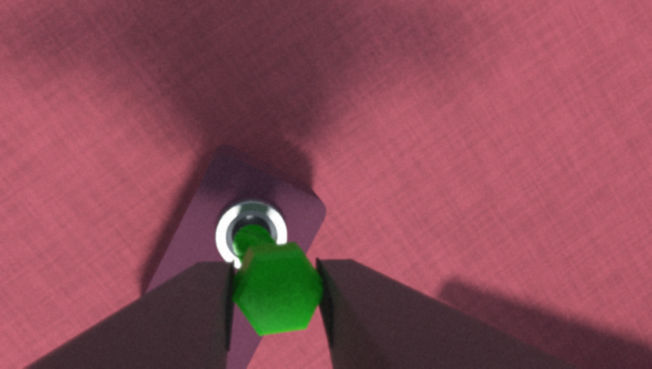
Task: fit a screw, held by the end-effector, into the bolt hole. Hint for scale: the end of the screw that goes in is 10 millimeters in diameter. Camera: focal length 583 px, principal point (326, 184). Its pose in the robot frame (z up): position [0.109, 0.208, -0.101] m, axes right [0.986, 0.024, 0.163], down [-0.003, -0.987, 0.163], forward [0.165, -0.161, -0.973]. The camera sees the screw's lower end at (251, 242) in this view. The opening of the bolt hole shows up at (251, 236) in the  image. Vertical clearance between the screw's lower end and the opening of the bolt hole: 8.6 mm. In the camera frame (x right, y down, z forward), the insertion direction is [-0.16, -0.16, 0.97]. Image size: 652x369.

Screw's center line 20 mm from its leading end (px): (263, 262)
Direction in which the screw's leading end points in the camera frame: [-0.25, -0.13, 0.96]
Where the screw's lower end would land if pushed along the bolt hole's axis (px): (250, 234)
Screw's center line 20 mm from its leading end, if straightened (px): (255, 266)

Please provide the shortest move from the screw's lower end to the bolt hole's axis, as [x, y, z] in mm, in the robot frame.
[0.3, -0.7, 0.0]

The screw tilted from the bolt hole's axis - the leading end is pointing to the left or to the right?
Left

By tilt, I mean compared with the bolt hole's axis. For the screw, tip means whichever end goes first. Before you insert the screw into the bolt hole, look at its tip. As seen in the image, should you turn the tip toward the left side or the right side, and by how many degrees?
The right side, 5 degrees

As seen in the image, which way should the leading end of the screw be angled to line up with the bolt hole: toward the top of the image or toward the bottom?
top

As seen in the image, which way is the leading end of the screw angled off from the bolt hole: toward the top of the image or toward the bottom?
bottom

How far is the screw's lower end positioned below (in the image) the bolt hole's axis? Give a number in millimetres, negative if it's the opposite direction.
-0.7

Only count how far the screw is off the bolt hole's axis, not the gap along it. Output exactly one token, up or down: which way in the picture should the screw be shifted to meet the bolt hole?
down

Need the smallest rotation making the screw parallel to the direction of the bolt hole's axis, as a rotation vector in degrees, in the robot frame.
[2, -5, 0]

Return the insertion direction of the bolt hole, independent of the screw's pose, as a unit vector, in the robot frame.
[0.00, 0.00, -1.00]

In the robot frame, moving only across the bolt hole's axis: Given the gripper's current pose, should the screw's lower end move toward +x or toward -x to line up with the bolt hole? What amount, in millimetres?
0.3 mm +x
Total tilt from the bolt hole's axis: 5 degrees
